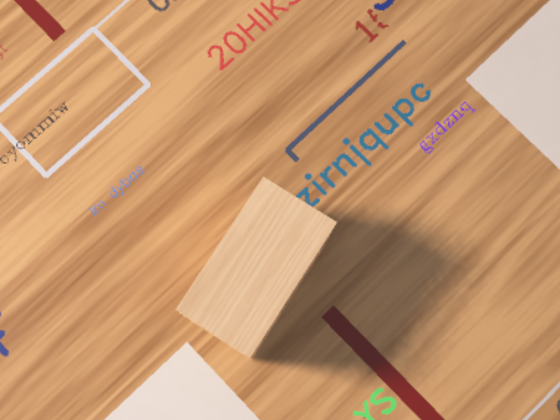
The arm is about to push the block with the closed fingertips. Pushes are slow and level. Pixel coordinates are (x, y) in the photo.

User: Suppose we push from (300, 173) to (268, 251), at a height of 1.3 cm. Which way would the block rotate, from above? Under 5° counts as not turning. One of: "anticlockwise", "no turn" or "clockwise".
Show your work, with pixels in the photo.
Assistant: In the photo, it goes mostly down.
The center of mass is at (257, 274).
The push's line passes through the center of mass.
Pushing down, through the center of mass, slides it with almost no turn.
Answer: no turn
